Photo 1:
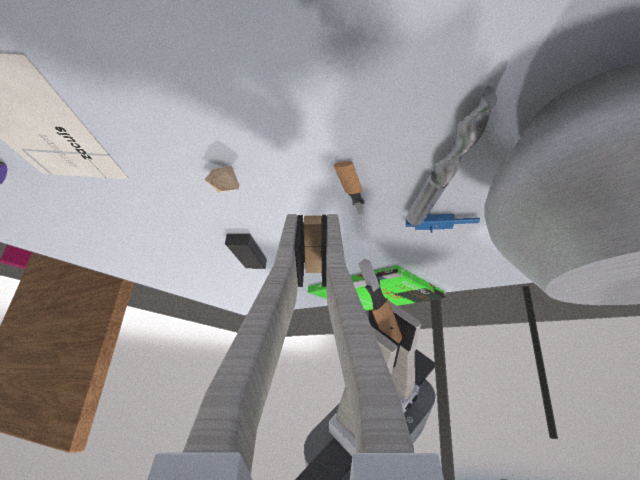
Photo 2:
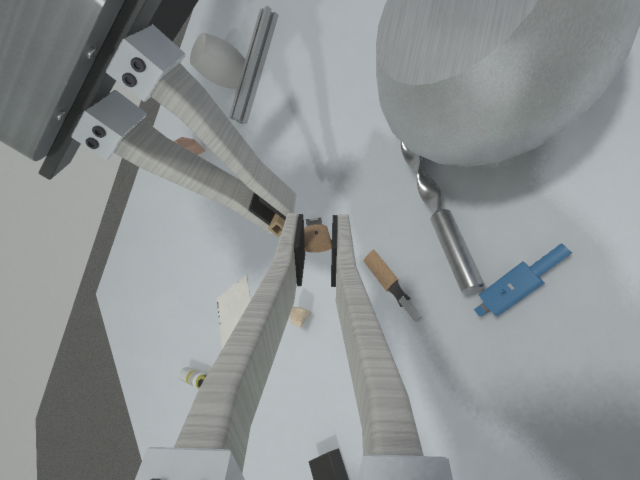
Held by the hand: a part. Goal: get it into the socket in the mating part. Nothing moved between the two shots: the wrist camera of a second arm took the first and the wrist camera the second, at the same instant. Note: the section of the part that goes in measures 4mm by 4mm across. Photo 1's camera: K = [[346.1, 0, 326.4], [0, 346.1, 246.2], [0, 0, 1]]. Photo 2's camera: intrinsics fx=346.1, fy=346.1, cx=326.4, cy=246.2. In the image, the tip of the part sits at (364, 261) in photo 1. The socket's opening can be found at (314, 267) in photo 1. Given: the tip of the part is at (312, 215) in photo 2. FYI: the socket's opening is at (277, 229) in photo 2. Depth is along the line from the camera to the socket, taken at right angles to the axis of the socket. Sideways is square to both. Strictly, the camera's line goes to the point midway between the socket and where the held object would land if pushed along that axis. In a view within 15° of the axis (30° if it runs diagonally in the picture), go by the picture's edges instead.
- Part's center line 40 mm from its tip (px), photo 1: (388, 325)
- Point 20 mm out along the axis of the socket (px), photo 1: (315, 302)
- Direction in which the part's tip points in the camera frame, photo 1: [-0.35, -0.82, -0.44]
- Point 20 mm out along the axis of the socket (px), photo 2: (267, 251)
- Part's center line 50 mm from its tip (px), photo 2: (318, 245)
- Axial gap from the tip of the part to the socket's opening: 1 mm
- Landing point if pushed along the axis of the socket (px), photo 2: (313, 213)
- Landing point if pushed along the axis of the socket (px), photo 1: (364, 259)

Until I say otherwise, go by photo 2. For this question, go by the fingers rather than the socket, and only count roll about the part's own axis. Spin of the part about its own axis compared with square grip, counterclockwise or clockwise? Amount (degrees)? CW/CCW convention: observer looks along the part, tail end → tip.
Can't tell exactly from this view: probably between 0° and 32° counterclockwise. A closer look or another angle would help.

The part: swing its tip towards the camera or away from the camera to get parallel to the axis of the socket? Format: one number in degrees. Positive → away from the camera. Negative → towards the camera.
-20

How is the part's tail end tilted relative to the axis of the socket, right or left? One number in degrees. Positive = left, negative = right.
-5

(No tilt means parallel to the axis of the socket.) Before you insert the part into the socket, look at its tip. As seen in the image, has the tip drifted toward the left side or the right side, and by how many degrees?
The left side, 5 degrees

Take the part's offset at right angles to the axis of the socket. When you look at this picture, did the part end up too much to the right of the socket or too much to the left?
right

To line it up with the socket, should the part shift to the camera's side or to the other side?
the other side

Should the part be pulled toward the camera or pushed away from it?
pushed
